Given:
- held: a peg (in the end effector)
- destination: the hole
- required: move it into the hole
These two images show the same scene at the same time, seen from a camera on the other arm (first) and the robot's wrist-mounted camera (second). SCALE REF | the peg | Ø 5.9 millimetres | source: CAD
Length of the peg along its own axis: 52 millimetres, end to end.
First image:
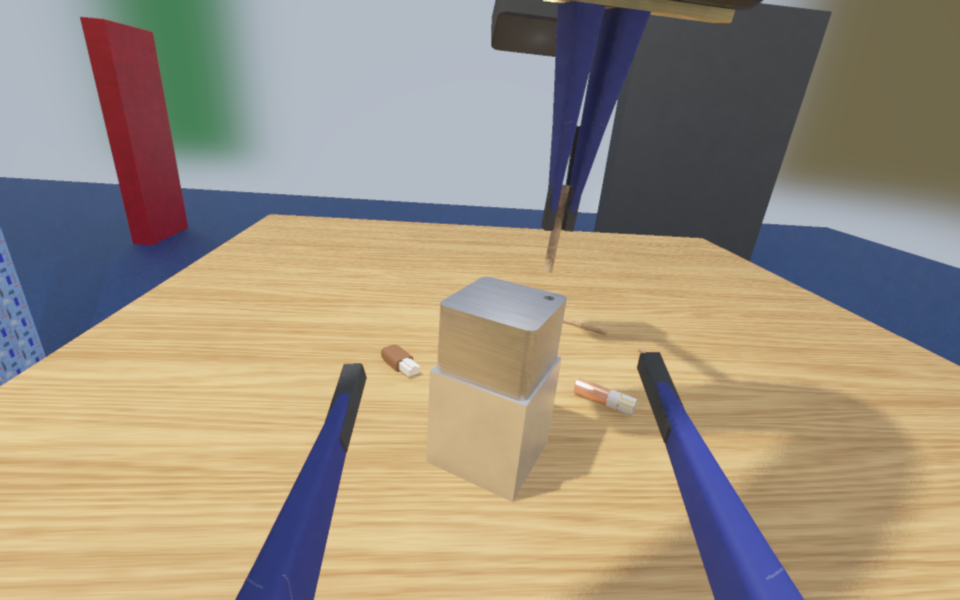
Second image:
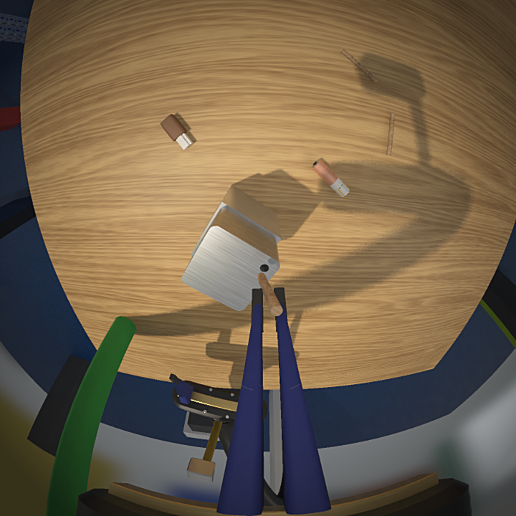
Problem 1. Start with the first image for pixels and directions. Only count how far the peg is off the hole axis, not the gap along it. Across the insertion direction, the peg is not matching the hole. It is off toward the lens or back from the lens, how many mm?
Back from the lens, 2 mm.
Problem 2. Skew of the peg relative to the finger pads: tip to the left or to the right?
Left
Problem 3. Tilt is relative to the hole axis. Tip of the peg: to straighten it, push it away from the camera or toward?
Away
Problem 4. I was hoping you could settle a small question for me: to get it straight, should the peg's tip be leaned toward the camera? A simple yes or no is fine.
No
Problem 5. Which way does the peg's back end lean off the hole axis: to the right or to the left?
Right
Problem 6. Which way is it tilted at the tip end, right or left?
left
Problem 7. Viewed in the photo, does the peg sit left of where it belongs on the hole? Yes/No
Yes
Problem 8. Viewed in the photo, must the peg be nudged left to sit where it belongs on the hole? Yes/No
No
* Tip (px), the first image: (547, 272)
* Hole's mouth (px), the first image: (549, 298)
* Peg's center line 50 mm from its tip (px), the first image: (564, 189)
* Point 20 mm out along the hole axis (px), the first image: (553, 267)
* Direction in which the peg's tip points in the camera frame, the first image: [-0.19, 0.98, 0.10]
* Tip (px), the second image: (261, 276)
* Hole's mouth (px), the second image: (264, 268)
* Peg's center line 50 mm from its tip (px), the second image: (275, 308)
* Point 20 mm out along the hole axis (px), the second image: (264, 283)
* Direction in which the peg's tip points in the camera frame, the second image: [-0.13, -0.24, 0.96]
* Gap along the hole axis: 16 mm
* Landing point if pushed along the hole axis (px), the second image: (261, 264)
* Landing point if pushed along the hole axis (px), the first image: (543, 296)
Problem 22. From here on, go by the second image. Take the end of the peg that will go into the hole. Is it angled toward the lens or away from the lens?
Away from the lens
